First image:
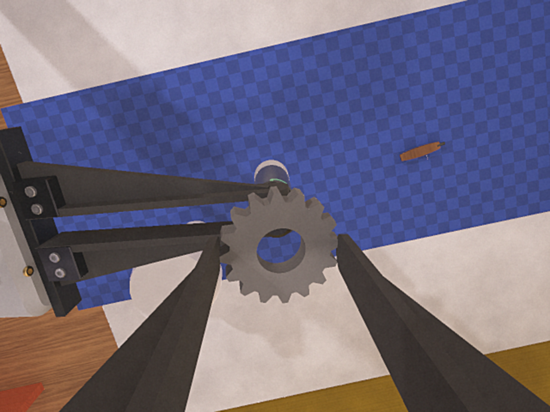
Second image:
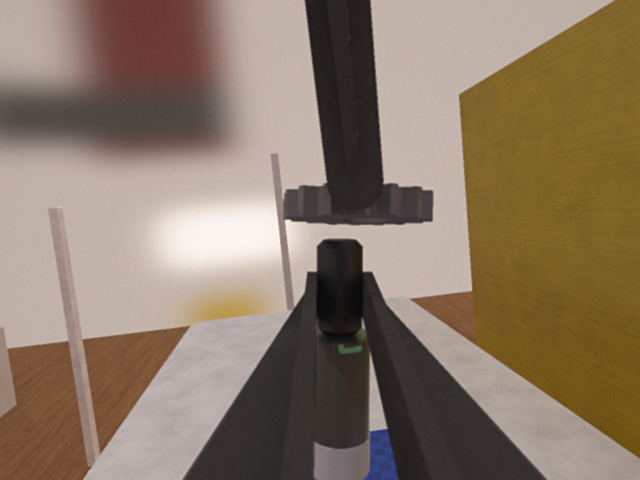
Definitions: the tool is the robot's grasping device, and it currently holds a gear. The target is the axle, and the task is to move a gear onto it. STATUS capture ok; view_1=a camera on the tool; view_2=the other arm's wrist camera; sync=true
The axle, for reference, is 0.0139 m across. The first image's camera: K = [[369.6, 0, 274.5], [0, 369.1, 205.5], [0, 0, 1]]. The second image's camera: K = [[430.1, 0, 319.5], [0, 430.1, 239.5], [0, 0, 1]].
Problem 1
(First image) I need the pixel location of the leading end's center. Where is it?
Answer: (277, 241)
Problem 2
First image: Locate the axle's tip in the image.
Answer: (276, 223)
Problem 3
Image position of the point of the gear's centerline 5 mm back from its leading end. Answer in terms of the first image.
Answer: (280, 247)
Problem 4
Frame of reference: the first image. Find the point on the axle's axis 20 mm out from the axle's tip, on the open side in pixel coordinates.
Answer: (279, 246)
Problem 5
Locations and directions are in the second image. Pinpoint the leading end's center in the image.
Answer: (357, 220)
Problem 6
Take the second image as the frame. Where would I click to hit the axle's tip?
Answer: (339, 239)
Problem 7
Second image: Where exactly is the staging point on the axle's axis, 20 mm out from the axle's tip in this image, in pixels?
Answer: (340, 171)
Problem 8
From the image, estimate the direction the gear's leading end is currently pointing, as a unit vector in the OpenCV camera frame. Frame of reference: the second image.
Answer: [-0.02, 1.00, -0.03]
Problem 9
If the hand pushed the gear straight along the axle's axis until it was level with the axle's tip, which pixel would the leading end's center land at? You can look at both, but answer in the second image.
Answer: (357, 239)
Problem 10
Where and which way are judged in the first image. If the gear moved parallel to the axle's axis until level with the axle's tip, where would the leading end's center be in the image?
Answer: (277, 235)
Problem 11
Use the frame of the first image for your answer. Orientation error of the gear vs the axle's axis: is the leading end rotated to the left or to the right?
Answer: Left
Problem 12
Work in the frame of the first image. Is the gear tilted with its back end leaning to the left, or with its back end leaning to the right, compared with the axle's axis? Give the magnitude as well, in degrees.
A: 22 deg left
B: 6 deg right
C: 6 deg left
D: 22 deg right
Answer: B
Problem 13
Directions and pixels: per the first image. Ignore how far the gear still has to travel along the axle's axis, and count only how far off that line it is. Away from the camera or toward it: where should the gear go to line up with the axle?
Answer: Toward it
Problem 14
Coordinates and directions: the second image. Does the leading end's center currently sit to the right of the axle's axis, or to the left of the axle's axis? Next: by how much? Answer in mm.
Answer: 5.1 mm right
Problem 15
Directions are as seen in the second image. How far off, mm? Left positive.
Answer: -5.1 mm
